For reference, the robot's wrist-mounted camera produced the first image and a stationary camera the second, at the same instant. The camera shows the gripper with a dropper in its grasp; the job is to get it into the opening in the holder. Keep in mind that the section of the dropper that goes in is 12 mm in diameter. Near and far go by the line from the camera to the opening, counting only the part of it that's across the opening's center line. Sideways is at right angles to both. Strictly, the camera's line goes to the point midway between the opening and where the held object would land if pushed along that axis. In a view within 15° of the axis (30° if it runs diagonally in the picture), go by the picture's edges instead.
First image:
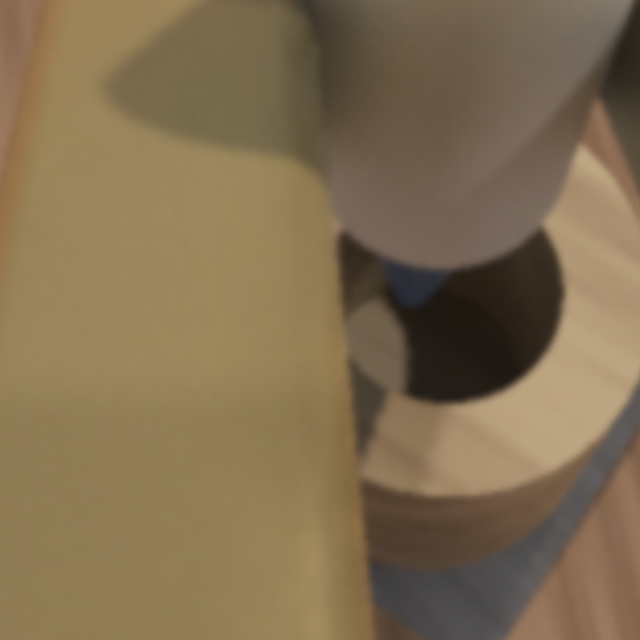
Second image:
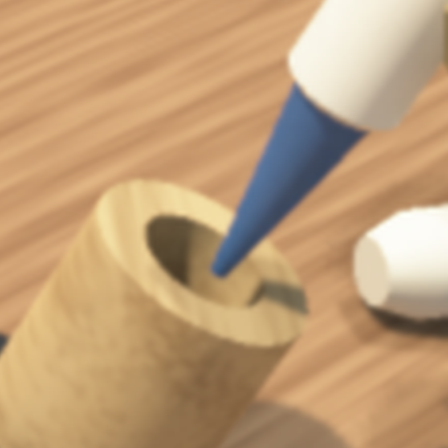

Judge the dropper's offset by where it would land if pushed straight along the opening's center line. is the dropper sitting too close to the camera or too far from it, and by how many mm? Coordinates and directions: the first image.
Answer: too close to the camera, 1 mm
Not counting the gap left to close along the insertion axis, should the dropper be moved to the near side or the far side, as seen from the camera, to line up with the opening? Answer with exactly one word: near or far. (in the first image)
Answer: far
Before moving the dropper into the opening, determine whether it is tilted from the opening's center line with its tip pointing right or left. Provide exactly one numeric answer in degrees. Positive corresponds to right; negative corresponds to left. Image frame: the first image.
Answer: 0
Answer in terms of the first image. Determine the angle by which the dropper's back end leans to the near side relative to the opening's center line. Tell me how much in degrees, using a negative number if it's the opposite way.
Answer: 0
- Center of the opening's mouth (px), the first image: [444, 287]
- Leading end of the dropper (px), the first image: [411, 291]
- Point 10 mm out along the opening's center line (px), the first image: [454, 246]
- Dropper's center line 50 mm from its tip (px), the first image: [460, 17]
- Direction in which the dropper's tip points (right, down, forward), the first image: [0.02, 0.37, 0.93]
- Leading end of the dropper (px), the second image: [218, 272]
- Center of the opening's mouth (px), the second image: [204, 260]
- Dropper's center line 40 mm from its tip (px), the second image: [380, 37]
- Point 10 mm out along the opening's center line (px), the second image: [242, 204]
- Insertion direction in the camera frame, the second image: [-0.43, 0.75, 0.50]
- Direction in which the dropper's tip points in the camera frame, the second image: [-0.43, 0.75, 0.50]
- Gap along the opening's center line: 0 mm
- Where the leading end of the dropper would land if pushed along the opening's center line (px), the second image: [217, 273]
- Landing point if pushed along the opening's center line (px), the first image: [411, 291]
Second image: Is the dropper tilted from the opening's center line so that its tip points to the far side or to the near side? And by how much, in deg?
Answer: 0 degrees
